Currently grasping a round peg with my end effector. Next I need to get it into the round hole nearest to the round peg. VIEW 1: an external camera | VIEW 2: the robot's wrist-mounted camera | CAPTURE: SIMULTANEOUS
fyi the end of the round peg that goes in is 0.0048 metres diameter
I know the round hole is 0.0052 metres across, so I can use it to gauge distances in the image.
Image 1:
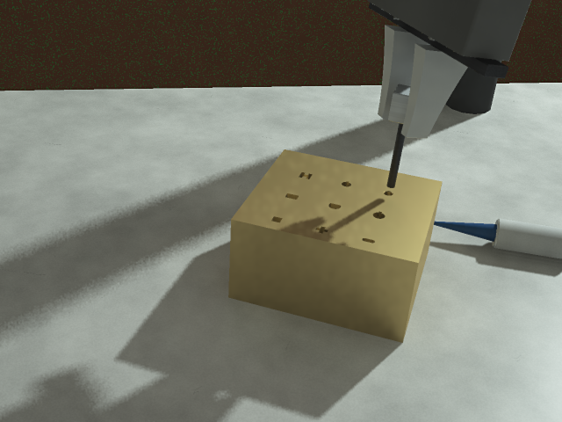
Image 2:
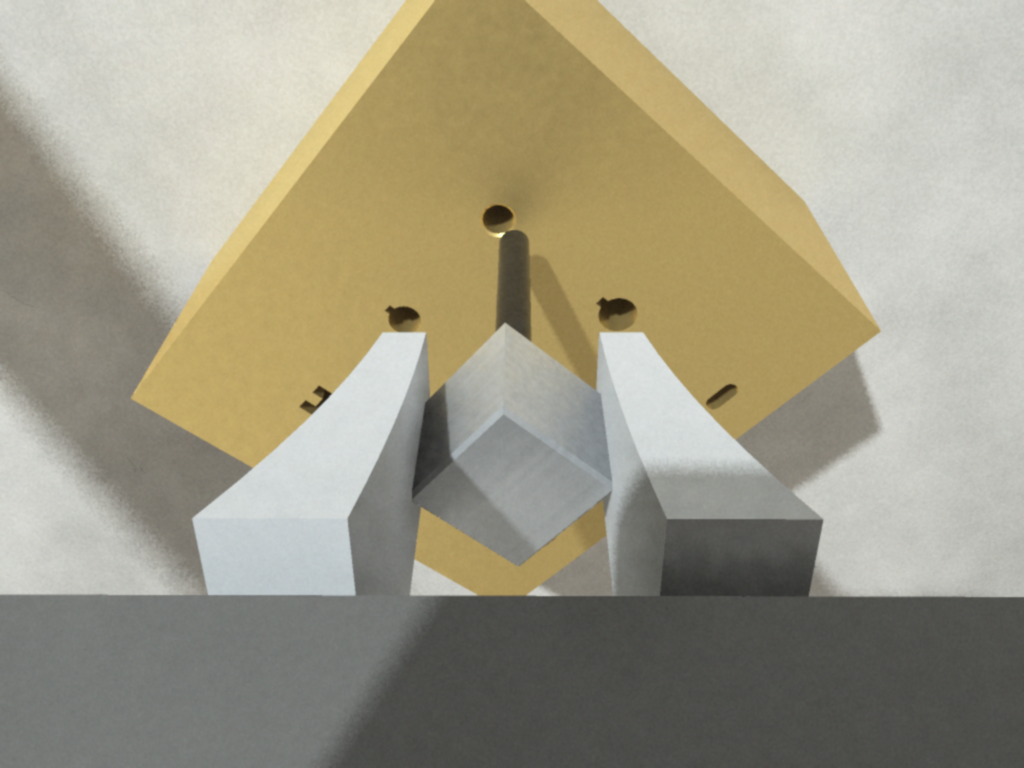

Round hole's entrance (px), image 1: [388, 193]
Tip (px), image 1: [390, 186]
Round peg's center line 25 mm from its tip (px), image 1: [398, 147]
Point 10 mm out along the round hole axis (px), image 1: [390, 178]
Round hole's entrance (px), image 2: [498, 220]
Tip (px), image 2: [514, 243]
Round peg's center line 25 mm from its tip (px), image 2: [513, 325]
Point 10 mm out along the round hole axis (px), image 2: [496, 249]
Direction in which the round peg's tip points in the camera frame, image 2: [0.01, -0.57, 0.82]
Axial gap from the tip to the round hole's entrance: 6 mm
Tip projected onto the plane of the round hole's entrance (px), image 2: [514, 225]
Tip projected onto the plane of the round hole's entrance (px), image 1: [389, 195]
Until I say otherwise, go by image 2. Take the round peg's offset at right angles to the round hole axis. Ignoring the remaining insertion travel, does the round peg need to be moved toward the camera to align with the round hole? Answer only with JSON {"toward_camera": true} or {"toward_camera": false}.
{"toward_camera": true}
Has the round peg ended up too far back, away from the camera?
Yes
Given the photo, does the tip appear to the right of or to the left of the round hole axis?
Right
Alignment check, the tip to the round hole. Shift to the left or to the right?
Left
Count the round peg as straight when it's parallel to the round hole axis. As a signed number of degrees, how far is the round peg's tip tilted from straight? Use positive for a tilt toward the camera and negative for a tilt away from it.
-2°
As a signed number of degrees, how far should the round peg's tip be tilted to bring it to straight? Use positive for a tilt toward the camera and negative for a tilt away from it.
+2°
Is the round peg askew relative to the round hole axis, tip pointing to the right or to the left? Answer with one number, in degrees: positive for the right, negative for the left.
0
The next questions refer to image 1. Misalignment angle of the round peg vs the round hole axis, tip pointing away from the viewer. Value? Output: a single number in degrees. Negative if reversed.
-1
